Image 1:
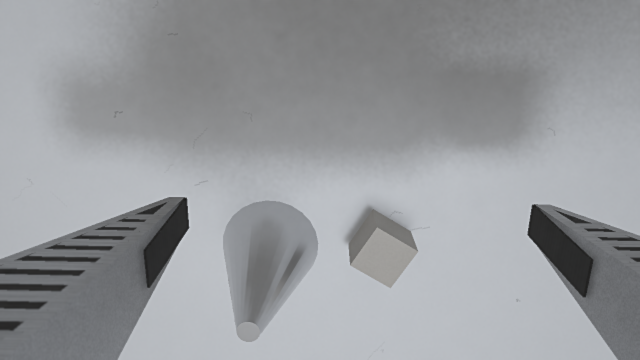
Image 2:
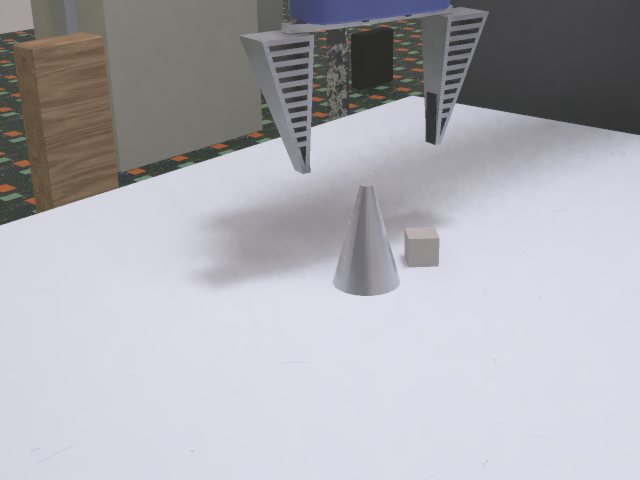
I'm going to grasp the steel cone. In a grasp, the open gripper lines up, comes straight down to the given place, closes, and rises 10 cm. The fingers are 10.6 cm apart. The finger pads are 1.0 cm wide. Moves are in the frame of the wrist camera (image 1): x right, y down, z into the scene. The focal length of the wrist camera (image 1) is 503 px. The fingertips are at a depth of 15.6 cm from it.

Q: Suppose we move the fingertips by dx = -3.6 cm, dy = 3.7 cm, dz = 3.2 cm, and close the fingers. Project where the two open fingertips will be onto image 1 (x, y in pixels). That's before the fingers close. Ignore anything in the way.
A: (115, 304) and (397, 311)

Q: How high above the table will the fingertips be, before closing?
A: 5.1 cm

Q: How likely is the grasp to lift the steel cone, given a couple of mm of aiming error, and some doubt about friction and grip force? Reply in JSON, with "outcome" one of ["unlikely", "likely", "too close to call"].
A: {"outcome": "likely"}
